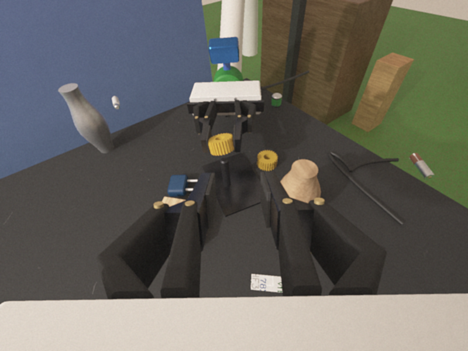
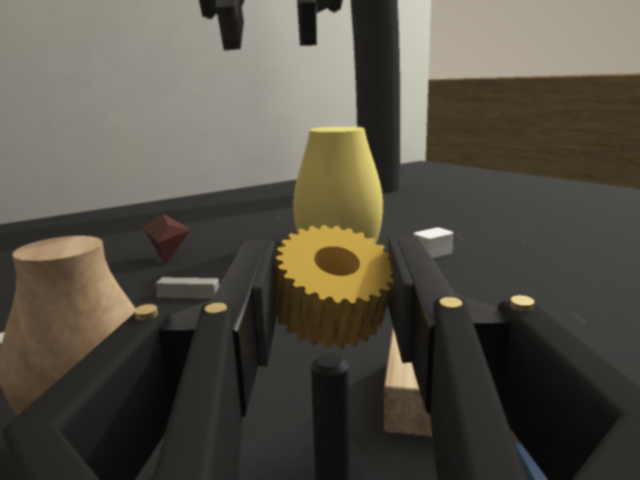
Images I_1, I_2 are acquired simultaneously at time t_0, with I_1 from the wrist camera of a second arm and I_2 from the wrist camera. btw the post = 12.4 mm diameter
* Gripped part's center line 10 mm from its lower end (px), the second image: (332, 282)
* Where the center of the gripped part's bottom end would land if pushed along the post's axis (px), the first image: (224, 159)
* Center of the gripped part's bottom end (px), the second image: (327, 305)
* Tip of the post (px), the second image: (329, 360)
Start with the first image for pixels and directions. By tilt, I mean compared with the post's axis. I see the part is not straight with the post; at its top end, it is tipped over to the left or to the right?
It is tipped to the left.
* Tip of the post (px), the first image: (224, 159)
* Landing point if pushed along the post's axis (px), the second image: (329, 360)
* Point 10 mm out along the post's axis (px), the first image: (223, 154)
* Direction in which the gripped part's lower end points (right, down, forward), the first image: [0.21, 0.85, 0.48]
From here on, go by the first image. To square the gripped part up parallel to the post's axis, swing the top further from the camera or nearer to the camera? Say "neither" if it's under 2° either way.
Nearer
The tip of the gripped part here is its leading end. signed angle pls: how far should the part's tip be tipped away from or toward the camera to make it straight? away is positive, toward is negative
+20.8°
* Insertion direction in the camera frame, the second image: [0.02, 0.95, 0.30]
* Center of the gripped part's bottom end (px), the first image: (222, 150)
